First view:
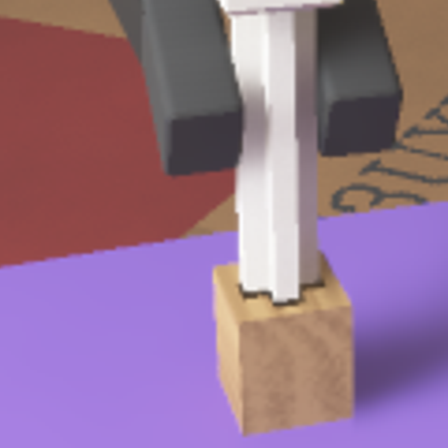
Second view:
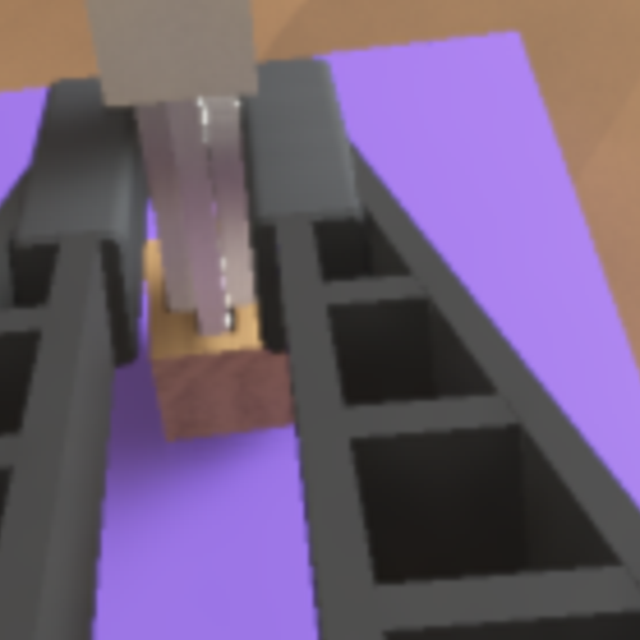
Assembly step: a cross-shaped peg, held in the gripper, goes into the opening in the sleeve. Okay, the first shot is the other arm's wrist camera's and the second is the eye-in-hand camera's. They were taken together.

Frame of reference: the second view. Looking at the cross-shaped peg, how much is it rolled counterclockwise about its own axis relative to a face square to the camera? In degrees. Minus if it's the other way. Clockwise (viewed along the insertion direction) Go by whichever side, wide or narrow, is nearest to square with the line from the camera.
-4
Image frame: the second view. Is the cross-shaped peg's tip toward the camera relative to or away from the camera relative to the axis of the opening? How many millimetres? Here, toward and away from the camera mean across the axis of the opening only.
0.8 mm toward
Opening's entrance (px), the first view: x=281, y=285
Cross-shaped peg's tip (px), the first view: x=279, y=281
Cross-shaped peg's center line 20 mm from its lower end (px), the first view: x=275, y=134
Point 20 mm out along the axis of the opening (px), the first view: x=277, y=138
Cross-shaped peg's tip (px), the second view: x=213, y=295
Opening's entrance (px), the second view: x=213, y=289
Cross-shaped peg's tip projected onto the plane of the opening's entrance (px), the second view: x=213, y=296
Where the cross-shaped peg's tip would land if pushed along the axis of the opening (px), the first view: x=279, y=282
